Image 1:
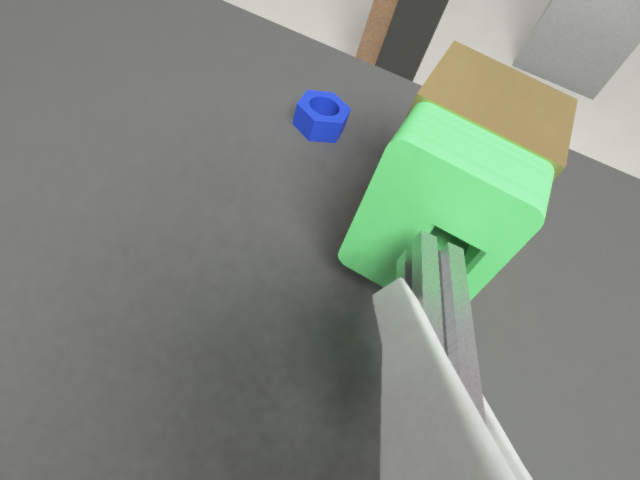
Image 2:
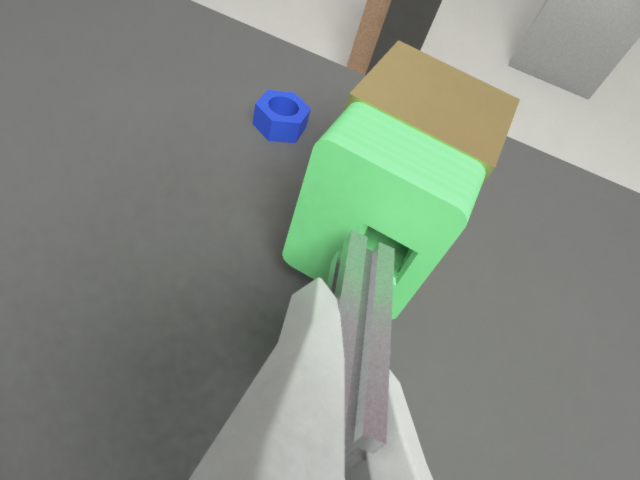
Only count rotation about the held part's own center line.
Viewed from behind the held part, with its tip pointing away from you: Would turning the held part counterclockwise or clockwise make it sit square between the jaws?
Clockwise

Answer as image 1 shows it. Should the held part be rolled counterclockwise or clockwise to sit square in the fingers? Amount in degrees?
27.2 degrees clockwise

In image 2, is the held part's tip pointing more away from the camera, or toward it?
Away

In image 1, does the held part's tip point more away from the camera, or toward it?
Away
